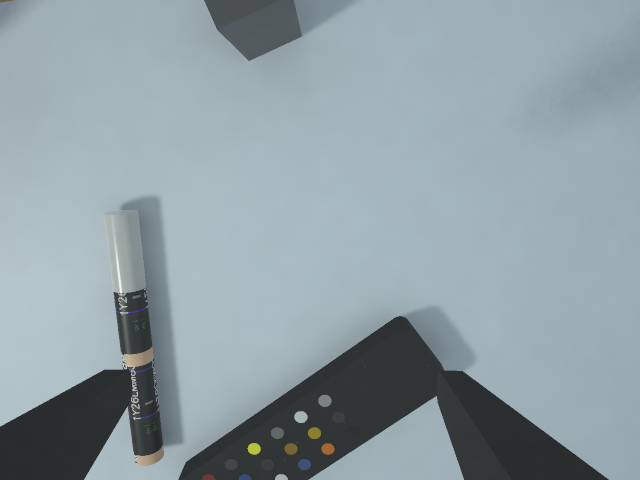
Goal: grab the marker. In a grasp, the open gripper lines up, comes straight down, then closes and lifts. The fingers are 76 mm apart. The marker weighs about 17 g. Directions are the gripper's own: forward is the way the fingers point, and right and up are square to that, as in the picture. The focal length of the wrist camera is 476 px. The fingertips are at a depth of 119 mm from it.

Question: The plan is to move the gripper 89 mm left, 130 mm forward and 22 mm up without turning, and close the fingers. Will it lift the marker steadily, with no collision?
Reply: Yes
